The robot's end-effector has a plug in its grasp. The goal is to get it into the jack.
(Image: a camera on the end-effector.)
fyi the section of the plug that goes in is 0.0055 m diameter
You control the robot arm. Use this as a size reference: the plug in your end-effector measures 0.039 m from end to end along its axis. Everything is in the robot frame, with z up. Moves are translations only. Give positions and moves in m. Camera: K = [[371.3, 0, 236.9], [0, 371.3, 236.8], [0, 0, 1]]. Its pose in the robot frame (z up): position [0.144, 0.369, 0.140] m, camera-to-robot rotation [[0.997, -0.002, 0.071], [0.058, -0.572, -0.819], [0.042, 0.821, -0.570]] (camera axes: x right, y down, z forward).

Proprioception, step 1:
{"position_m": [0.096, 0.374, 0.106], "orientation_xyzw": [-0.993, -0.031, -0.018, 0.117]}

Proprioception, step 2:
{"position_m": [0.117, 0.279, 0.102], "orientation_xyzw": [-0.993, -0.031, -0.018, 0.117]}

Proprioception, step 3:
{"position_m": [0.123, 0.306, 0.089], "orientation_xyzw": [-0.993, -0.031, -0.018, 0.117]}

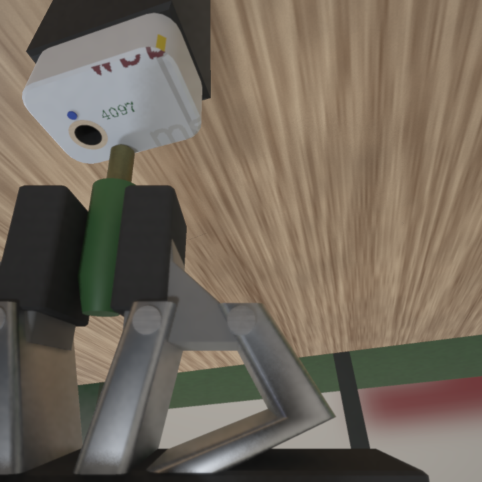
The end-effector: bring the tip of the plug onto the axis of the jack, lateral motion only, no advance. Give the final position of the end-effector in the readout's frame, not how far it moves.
[0.116, 0.309, 0.089]

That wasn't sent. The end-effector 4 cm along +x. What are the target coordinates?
[0.163, 0.306, 0.089]

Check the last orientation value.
[-0.993, -0.031, -0.018, 0.117]
